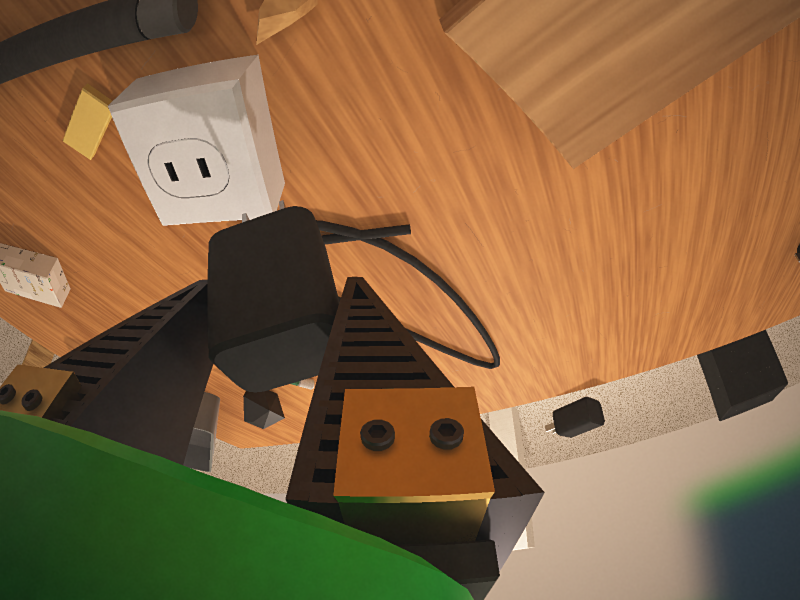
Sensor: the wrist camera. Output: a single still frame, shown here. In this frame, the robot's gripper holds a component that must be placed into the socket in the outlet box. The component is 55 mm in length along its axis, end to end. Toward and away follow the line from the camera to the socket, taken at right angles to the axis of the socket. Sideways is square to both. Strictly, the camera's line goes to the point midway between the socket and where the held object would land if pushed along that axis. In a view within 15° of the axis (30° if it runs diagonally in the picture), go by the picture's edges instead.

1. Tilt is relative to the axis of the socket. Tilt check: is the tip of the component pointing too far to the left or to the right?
left
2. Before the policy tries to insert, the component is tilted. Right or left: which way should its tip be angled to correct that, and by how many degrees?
Right, 13 degrees
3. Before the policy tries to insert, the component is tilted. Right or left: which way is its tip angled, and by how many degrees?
Left, 13 degrees
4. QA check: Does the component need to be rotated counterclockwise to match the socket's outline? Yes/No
No
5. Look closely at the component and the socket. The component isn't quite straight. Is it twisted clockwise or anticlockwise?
anticlockwise
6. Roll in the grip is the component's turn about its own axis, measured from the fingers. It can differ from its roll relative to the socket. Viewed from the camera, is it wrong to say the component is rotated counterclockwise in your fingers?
No
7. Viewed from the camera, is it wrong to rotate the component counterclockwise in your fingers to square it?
Yes
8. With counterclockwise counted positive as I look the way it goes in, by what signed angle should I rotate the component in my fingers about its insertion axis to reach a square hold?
-6°
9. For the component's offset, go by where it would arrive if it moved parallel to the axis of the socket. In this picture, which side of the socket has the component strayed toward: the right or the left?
It has strayed toward the right.
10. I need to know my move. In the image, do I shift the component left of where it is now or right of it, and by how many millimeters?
Left of it, 30.3 mm
